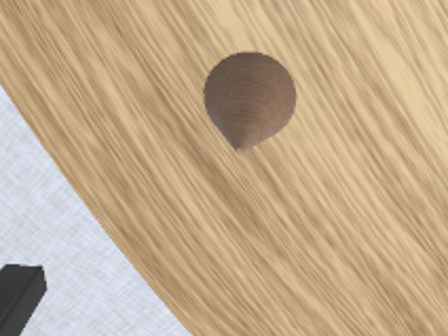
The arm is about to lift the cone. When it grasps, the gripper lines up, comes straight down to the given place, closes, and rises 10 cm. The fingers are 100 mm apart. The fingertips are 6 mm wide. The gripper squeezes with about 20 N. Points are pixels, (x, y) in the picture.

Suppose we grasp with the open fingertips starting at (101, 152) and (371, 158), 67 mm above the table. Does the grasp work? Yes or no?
No
